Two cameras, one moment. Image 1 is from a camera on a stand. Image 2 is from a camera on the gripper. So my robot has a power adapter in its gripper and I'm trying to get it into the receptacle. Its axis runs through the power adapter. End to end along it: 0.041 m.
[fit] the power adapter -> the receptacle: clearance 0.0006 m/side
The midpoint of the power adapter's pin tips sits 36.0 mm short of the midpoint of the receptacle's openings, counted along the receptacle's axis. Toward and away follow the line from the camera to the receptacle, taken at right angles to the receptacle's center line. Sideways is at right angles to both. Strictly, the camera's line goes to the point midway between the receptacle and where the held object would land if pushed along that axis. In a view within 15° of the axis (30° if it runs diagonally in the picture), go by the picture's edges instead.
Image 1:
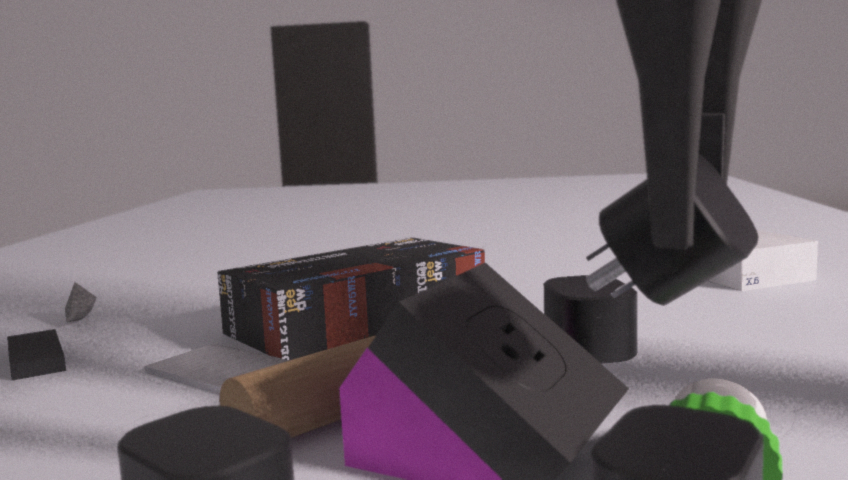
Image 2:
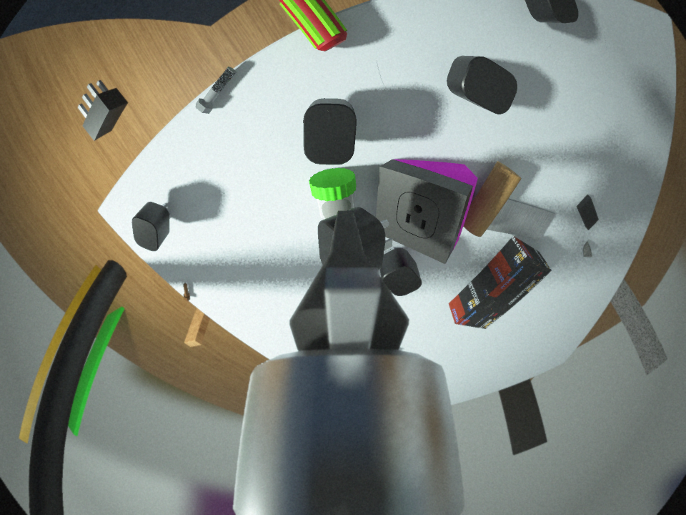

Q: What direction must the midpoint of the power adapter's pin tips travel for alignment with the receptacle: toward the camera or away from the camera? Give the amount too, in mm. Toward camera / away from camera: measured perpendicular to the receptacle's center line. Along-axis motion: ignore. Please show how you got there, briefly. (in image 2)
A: Image 2: leading end at (386, 230), receptacle at (416, 215)
Image 1: leading end at (596, 279), receptacle at (517, 346)
Let g be the gap along the axis, d the offset away from image 2's camera, and s the offset to the right in image 2
s ≈ -8.1 mm
In image 2 it looks 19.8 mm out along the axis: 0.59 g + 0.8 d + 0.03 s = 19.8
In image 1 it looks 29.1 mm out along the axis: 0.89 g + 0.38 d + 0.27 s = 29.1
Solving: g = 35.7 mm, d = -1.3 mm
Answer: Away, 1.3 mm
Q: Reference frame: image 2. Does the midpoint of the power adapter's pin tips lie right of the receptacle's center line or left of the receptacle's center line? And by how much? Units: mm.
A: Left, 8.1 mm
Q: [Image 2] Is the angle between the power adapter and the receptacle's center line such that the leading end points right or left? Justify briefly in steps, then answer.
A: Leading end at (386, 230)
10 mm back along its center line: (374, 235)
If it were straight, that would be at (377, 238)
The difference has a component of 4.4 px left
At about 1.66 px/mm, that's 4.4 / 1.66 = 2.7 mm
Its back end leans asin(2.7 / 10) = 16° that way, so its leading end points right
Answer: Right
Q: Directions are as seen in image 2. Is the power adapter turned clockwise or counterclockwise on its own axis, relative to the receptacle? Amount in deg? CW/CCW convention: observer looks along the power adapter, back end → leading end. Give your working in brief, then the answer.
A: Across its leading end, its midline runs from (378, 225) to (393, 236)
Matched to the receptacle, that would run from (378, 225) to (393, 236)
So it's rolled about 0°
Answer: 0 deg
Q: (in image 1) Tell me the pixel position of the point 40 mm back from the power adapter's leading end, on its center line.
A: (718, 202)
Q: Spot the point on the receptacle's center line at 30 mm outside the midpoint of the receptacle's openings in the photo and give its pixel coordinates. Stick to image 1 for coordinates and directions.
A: (573, 276)
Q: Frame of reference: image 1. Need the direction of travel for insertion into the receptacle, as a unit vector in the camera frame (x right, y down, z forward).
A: [-0.50, 0.75, 0.43]
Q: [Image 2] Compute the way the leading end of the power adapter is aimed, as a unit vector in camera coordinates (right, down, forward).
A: [0.81, -0.40, 0.43]
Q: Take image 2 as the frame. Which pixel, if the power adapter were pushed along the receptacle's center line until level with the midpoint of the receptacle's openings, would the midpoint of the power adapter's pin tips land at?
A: (409, 206)
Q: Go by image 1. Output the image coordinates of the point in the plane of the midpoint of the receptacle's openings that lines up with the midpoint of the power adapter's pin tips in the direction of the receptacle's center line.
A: (526, 365)
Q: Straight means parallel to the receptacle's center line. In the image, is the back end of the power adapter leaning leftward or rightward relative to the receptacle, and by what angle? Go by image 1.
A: Rightward, 17°
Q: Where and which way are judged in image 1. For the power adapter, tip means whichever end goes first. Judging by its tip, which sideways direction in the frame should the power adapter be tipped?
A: Right
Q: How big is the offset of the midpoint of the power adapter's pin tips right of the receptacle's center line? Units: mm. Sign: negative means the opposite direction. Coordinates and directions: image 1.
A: 5.8
